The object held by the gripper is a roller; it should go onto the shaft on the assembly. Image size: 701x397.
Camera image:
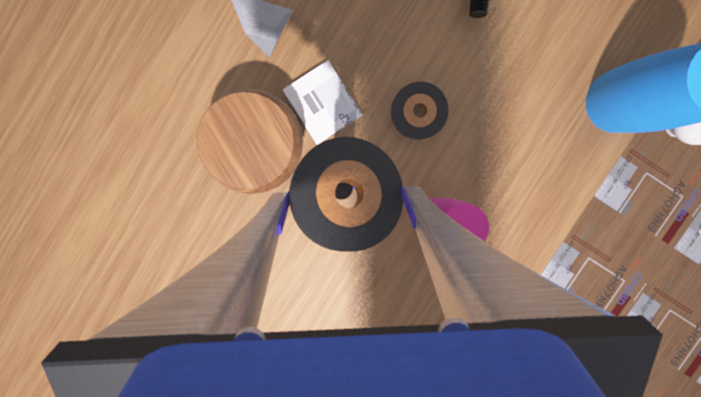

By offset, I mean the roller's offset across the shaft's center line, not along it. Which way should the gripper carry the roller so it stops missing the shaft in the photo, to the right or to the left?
It should carry it to the left.
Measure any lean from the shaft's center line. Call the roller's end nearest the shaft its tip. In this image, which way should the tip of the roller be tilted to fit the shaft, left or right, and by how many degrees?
Right, 14 degrees
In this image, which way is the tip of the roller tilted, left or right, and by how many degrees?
Left, 14 degrees
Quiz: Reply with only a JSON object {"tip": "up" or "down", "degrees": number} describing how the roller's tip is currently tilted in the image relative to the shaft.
{"tip": "down", "degrees": 11}
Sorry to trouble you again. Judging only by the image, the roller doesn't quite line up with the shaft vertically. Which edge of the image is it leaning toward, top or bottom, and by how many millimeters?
Bottom, 2.8 mm
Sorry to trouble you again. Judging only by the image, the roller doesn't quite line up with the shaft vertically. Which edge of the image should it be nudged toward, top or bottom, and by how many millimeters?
Top, 2.8 mm
